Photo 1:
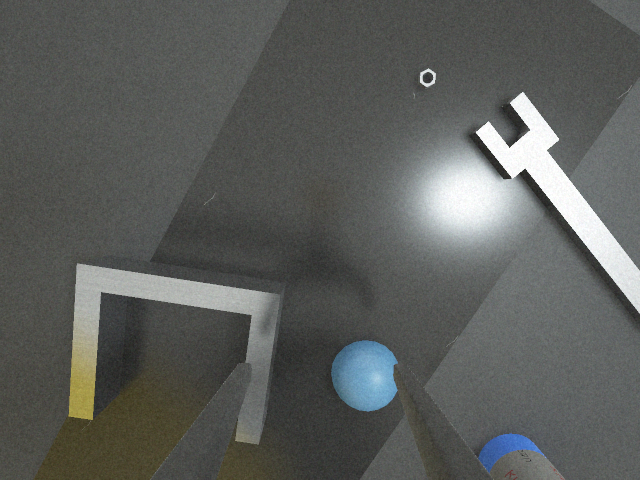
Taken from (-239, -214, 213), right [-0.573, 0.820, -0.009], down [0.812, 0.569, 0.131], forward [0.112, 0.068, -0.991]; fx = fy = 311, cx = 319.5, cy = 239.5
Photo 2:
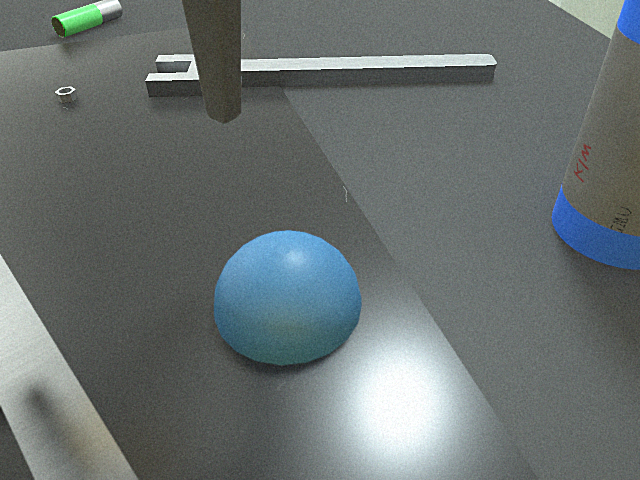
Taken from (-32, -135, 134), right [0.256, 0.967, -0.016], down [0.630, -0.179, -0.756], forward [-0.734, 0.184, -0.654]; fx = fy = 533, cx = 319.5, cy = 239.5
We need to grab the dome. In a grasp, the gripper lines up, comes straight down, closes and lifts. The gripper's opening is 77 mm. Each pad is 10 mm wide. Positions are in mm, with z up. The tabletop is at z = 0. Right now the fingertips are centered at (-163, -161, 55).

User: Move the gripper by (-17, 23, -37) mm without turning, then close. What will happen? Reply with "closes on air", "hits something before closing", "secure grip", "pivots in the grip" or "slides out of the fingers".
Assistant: closes on air
